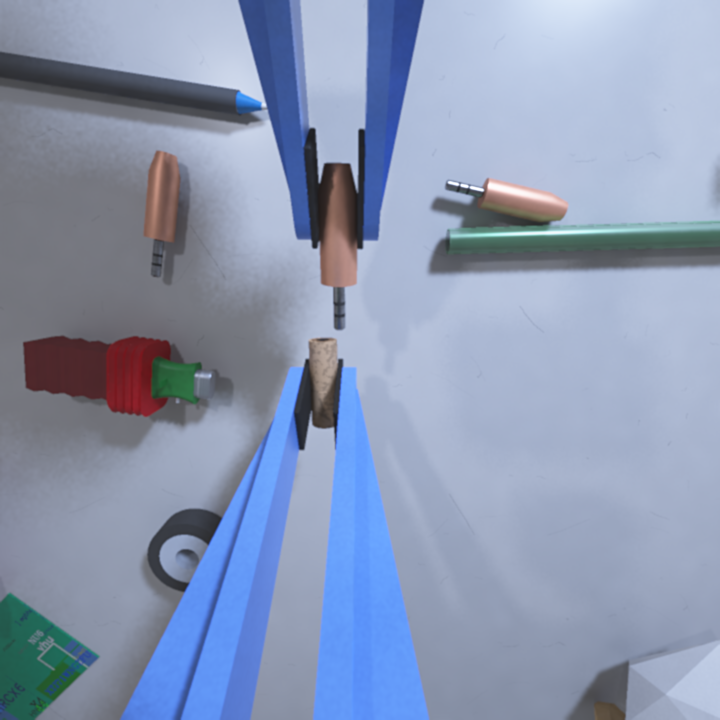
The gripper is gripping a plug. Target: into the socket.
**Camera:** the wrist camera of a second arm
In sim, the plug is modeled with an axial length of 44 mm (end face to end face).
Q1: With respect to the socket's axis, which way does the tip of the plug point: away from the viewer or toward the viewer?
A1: away
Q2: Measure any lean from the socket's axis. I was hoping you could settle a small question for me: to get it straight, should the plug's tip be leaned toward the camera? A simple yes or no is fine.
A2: Yes
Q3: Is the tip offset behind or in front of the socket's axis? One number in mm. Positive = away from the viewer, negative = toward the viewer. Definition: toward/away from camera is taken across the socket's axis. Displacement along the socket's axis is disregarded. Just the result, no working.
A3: 0.9
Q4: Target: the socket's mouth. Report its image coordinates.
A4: (322, 339)
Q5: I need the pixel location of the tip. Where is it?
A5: (339, 329)
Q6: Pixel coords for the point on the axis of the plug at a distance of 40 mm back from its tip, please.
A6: (337, 180)
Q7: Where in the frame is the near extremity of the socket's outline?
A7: (322, 341)
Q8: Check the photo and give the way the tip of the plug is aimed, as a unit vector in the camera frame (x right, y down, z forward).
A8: [-0.01, 0.91, 0.42]
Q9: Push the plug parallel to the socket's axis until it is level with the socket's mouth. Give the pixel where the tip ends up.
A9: (339, 338)
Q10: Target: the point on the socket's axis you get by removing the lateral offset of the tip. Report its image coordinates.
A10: (322, 330)
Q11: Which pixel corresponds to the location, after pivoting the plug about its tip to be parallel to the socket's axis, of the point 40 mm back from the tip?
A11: (336, 184)
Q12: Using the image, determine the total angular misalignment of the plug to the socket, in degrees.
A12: 11.6°
